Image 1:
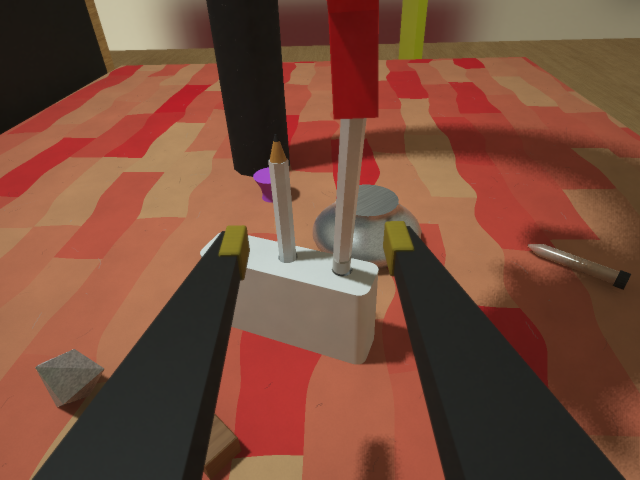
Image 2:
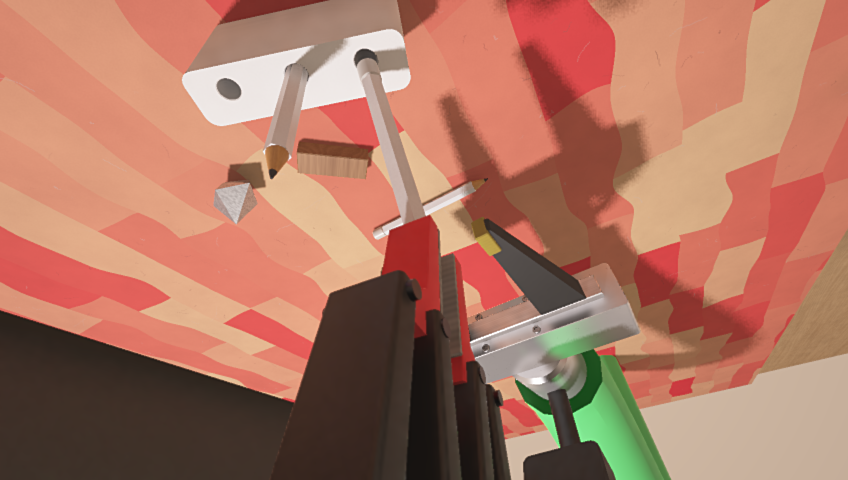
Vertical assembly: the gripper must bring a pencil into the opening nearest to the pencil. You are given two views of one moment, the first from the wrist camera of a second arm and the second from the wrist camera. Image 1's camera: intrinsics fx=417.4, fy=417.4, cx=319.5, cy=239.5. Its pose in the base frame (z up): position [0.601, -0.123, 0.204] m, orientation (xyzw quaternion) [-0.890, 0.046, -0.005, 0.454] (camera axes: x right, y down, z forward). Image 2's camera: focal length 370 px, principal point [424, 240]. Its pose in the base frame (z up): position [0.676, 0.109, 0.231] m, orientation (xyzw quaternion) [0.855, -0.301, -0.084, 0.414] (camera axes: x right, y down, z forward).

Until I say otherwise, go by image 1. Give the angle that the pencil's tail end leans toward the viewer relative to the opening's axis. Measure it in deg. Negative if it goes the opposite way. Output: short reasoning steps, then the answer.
Leading end at [341, 268]
50 mm back along its center line: [346, 203]
If it were straight, that would be at [340, 186]
The difference has a component of 13.6 px toward the viewer
At about 1.09 px/mm, that's 13.6 / 1.09 = 12.5 mm
Its tail end leans asin(12.5 / 50) = 14° that way, so its leading end points away from the viewer
=> 14
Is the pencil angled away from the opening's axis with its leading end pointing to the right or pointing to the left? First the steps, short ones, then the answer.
Leading end at [341, 268]
50 mm back along its center line: [346, 203]
If it were straight, that would be at [340, 186]
The difference has a component of 5.6 px to the right
At about 2.17 px/mm, that's 5.6 / 2.17 = 2.6 mm
Its tail end leans asin(2.6 / 50) = 3° that way, so its leading end points to the left
=> left
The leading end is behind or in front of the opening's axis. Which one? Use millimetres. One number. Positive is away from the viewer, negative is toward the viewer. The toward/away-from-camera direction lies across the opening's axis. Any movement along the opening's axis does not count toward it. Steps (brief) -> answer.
Image 1: leading end at [341, 268], opening at [342, 269]
Image 2: leading end at [366, 66], opening at [365, 60]
Let g be the gap along the axis, d the offset away from image 1's camera, and s the offset to the right in image 1
s ≈ -0.5 mm
In image 1 it looks 0.7 mm out along the axis: 0.76 g + 0.64 d = 0.7
In image 2 it looks 2.4 mm out along the axis: 0.4 g - 0.75 d - 0.53 s = 2.4
Solving: g = 2.3 mm, d = -1.6 mm
=> -1.6
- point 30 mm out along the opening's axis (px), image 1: [342, 224]
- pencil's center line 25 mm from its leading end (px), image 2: [378, 103]
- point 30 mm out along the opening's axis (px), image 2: [366, 93]
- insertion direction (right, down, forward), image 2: [-0.10, -0.76, 0.64]
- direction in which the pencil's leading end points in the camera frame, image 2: [-0.27, -0.85, 0.46]
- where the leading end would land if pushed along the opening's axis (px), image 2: [366, 64]
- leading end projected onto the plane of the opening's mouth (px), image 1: [341, 271]
